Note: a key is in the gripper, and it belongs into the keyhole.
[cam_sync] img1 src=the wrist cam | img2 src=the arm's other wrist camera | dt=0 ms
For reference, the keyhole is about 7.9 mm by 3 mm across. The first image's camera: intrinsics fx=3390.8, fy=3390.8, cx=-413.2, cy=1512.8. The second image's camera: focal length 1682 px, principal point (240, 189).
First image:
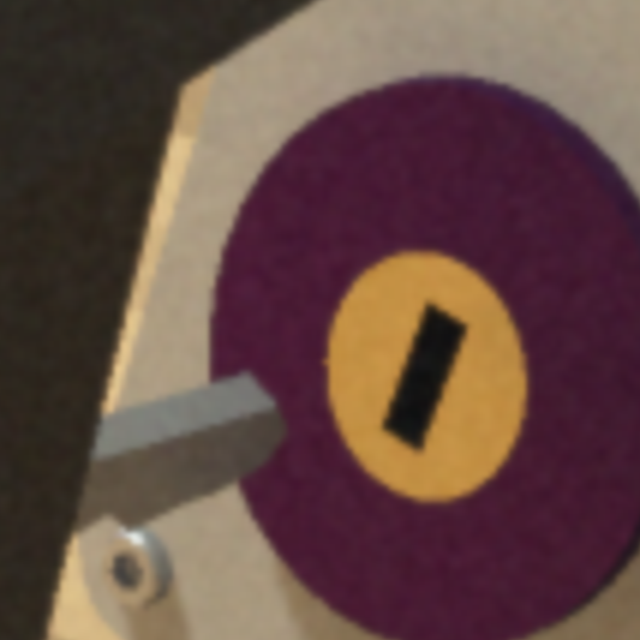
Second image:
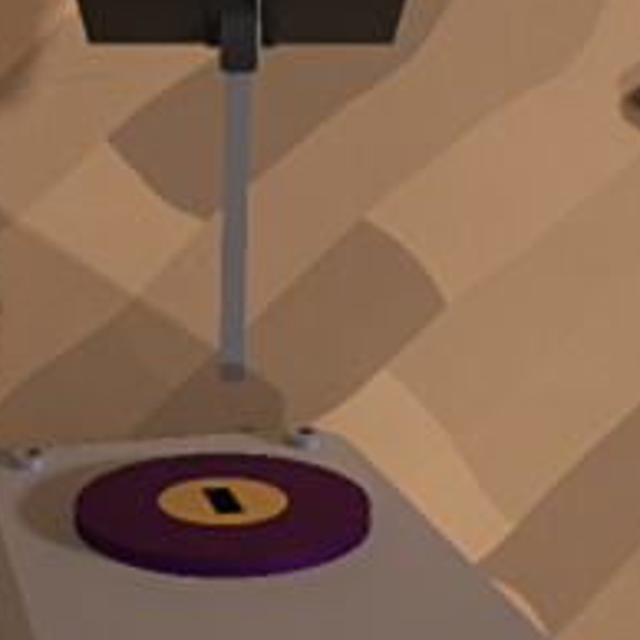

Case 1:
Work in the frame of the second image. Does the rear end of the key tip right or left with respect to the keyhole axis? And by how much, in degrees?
right, 1°
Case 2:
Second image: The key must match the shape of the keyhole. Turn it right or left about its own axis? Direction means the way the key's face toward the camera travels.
right
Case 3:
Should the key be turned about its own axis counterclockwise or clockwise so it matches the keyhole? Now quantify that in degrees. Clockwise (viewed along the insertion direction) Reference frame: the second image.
counterclockwise, 15°
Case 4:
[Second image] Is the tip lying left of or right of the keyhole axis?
right
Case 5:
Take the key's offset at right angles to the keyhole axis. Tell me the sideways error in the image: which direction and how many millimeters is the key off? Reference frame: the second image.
Right, 0.8 mm
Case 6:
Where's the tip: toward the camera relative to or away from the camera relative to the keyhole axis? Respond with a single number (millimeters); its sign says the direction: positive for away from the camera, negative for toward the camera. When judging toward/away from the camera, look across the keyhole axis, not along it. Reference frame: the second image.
0.5
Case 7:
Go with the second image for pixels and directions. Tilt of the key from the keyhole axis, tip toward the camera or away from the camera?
away
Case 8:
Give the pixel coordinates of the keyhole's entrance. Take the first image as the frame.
(424, 378)
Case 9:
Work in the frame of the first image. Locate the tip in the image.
(262, 431)
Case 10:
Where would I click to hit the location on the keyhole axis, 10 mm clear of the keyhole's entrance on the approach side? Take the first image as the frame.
(309, 421)
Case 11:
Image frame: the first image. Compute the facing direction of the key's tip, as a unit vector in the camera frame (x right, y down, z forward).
[0.74, -0.37, 0.56]
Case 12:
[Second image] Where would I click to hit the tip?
(231, 379)
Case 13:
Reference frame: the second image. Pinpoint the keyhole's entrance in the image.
(222, 500)
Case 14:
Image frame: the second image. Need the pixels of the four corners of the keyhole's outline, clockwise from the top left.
(200, 489), (227, 486), (246, 513), (217, 515)
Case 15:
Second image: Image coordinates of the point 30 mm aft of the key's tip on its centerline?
(237, 90)
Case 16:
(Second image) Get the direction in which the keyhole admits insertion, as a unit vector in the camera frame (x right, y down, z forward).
[-0.01, 0.99, 0.17]
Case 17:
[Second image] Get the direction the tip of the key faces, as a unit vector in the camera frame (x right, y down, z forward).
[-0.02, 0.97, 0.23]
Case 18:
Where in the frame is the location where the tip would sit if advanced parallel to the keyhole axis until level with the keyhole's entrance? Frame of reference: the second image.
(230, 499)
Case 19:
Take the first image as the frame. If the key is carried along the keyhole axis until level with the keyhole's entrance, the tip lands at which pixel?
(410, 375)
